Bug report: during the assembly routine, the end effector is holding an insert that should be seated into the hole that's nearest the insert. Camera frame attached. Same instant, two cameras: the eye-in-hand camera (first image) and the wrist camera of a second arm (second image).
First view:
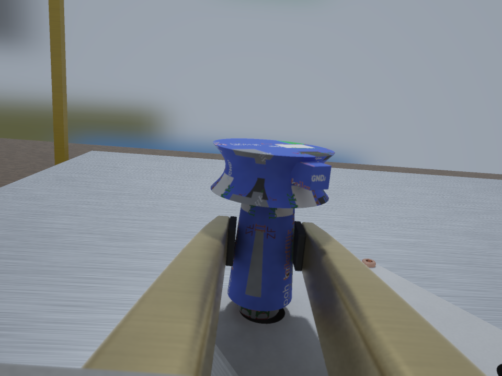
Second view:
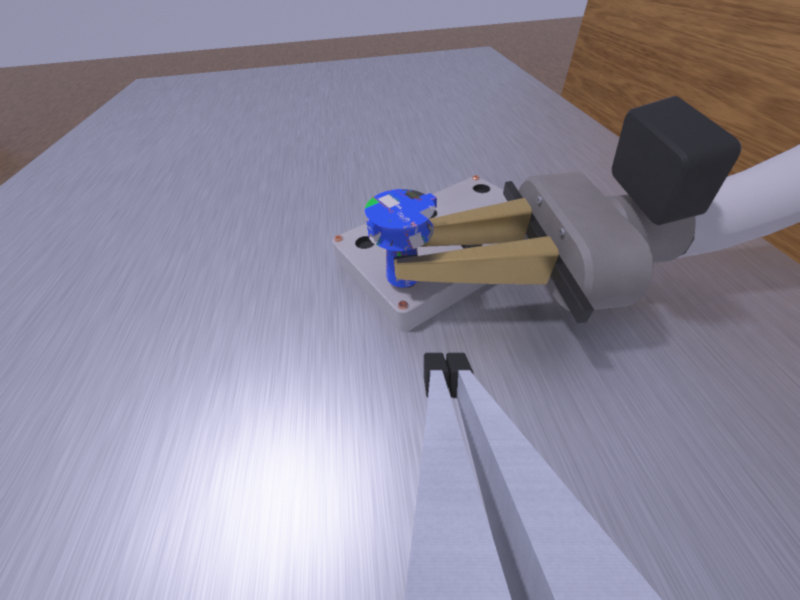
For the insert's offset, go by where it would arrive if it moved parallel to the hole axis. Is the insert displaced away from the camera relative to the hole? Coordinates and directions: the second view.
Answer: No
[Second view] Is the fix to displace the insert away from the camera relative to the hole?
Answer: Yes
